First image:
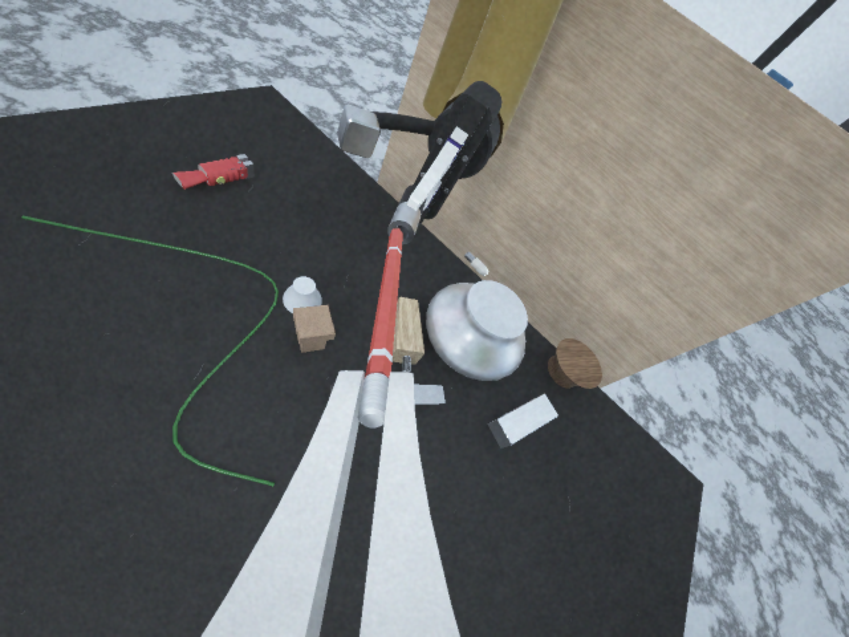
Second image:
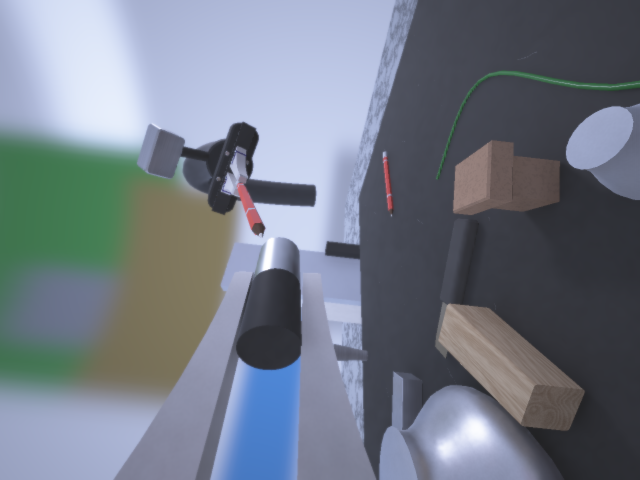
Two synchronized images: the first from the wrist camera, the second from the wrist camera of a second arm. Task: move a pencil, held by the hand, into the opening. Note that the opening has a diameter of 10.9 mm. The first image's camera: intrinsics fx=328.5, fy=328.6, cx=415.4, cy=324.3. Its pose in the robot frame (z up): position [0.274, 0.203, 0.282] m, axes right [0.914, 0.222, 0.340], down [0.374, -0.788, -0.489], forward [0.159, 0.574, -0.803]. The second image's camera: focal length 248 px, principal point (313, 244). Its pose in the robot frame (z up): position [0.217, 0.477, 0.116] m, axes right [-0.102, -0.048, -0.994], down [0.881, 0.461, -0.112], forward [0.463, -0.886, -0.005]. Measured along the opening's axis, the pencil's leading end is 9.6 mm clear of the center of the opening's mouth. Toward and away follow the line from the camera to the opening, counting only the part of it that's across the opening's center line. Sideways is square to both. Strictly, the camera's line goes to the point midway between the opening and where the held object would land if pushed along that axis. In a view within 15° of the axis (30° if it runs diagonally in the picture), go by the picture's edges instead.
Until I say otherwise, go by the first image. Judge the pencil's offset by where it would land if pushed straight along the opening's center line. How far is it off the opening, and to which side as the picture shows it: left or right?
3.6 mm to the left
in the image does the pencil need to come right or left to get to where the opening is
right
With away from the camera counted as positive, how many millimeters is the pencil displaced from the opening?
-9.4 mm
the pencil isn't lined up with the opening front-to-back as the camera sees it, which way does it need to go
back, away from the camera
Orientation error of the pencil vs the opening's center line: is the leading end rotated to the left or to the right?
Left
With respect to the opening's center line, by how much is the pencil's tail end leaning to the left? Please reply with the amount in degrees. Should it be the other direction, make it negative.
-5.3
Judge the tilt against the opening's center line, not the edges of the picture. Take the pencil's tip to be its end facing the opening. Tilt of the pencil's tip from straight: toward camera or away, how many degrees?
Away, 15.2°
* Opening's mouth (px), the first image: (401, 232)
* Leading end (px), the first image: (397, 227)
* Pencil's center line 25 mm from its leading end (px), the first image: (395, 242)
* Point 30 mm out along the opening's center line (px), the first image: (390, 259)
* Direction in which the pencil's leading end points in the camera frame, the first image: [0.00, -0.58, 0.81]
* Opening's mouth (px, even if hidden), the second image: (279, 254)
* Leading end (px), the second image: (262, 237)
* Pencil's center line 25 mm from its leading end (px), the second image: (255, 221)
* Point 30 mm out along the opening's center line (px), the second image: (282, 228)
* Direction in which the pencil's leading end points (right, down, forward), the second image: [0.33, 0.39, -0.86]
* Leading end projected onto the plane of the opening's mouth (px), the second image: (259, 246)
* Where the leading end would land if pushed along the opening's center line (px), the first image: (400, 219)
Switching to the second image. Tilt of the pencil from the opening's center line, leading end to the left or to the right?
Right
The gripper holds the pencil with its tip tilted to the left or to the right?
The tip is tilted to the right.
